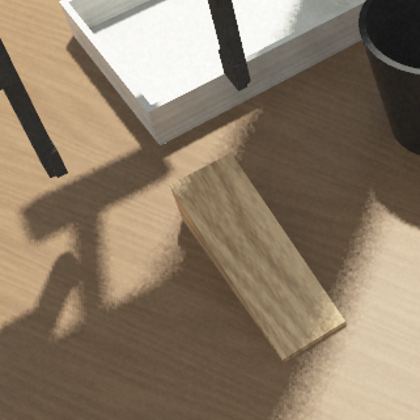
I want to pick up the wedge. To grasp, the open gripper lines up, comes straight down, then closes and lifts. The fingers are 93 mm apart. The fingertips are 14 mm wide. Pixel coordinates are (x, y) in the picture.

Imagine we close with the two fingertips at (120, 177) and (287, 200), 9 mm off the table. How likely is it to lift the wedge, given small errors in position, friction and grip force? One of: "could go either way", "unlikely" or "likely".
unlikely
